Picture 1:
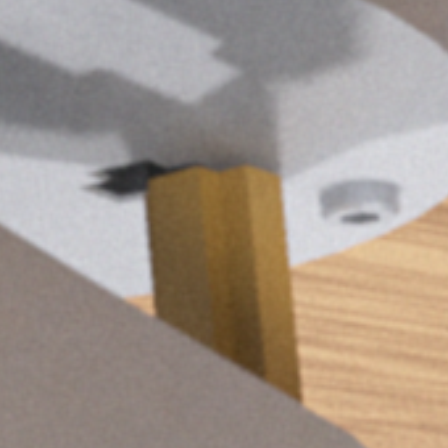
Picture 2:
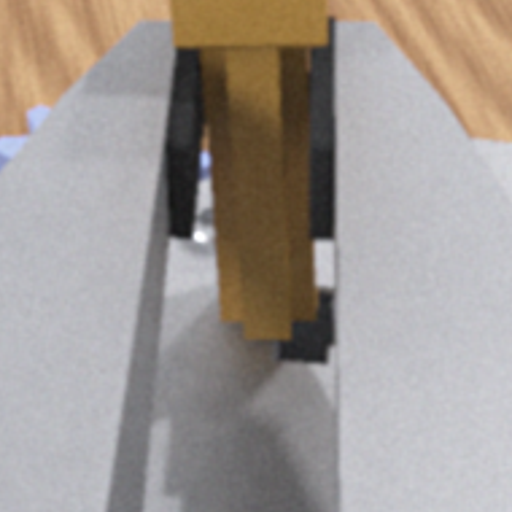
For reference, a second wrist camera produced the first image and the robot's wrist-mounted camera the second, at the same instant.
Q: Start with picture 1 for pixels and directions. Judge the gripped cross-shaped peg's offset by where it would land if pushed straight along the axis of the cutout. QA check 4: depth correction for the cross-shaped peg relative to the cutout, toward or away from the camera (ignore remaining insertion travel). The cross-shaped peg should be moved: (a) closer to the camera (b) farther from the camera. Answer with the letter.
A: b
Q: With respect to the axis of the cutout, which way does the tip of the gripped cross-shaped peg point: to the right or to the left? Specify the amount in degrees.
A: Left, 3°
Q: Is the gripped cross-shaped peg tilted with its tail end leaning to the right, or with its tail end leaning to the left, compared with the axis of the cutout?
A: Right
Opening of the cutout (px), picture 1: x=156, y=183
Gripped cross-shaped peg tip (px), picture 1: x=212, y=185
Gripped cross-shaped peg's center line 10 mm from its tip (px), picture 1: x=223, y=307
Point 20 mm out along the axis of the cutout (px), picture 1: x=166, y=428
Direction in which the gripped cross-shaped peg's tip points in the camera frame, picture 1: [-0.10, -0.99, 0.06]
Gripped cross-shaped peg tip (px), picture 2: x=268, y=305
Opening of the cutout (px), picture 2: x=305, y=322
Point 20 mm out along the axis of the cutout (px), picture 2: x=305, y=181
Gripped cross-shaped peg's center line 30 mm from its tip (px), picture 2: x=256, y=79
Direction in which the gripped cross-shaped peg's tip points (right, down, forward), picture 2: [0.05, 0.86, 0.51]
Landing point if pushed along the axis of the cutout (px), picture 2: x=268, y=307
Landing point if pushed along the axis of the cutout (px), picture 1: x=211, y=179
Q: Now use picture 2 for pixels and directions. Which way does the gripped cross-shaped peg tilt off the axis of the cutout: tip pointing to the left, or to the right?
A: Right
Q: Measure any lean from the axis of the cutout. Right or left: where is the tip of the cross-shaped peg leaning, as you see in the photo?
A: right
